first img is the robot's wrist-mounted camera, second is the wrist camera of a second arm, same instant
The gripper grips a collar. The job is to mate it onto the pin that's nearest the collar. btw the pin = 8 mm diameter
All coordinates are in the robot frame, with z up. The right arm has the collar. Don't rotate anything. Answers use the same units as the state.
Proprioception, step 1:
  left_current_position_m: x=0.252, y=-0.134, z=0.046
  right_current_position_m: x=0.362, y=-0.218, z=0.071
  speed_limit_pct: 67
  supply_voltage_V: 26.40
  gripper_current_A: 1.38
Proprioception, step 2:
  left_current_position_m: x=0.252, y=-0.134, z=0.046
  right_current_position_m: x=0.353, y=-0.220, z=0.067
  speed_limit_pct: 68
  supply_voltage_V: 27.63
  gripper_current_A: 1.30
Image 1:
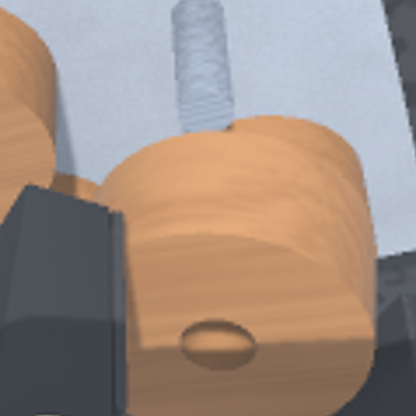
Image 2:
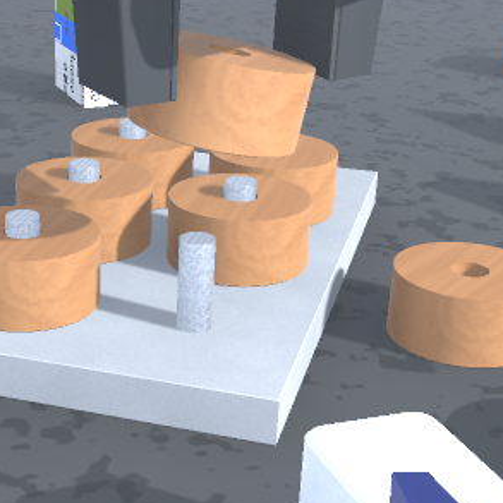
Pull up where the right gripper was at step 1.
x=0.362, y=-0.218, z=0.071
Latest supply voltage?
27.63 V
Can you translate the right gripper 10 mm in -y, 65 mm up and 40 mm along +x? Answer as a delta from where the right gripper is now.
x=0.040, y=-0.010, z=0.065
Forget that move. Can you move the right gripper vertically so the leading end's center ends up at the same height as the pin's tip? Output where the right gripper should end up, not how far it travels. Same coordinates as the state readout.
x=0.353, y=-0.220, z=0.042
